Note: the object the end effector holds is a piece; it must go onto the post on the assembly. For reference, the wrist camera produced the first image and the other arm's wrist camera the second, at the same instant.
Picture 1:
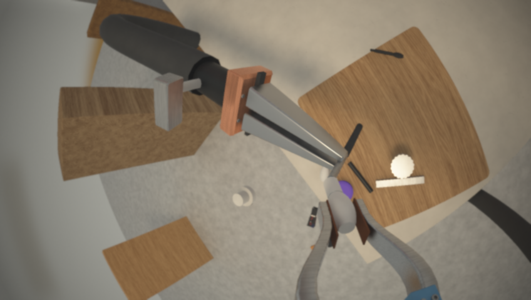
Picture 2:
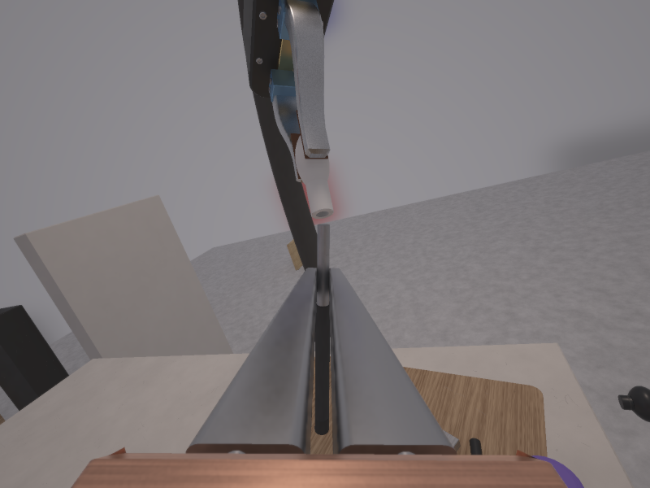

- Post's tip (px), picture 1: x=331, y=178
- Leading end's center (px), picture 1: x=330, y=182
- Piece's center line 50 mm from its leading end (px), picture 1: x=345, y=223
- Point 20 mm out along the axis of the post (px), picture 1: x=323, y=191
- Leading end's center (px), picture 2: x=322, y=214
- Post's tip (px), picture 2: x=323, y=224
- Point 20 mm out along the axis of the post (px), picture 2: x=324, y=190
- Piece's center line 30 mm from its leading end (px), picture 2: x=314, y=171
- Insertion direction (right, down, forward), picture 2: [-0.01, 0.98, 0.20]
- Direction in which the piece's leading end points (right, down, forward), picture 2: [0.18, 0.93, -0.31]
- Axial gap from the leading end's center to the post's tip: 6.2 mm
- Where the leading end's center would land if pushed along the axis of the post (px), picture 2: x=322, y=224
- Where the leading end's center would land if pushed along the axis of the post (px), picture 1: x=332, y=179

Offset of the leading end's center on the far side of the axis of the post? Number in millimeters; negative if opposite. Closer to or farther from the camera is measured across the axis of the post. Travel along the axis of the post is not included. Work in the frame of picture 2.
+1.3

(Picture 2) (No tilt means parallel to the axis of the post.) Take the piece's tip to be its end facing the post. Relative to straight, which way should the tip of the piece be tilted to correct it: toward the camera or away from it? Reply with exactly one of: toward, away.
away

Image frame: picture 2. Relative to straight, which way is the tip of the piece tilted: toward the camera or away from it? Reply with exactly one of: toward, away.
toward
